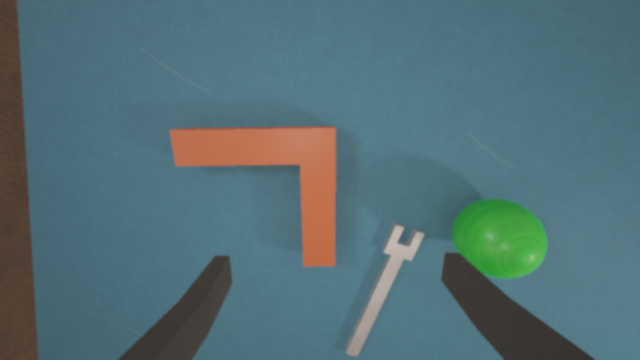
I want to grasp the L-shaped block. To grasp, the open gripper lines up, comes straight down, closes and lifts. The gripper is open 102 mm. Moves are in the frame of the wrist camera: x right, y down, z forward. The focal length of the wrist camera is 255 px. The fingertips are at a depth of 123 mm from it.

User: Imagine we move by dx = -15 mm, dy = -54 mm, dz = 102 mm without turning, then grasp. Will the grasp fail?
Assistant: Yes.
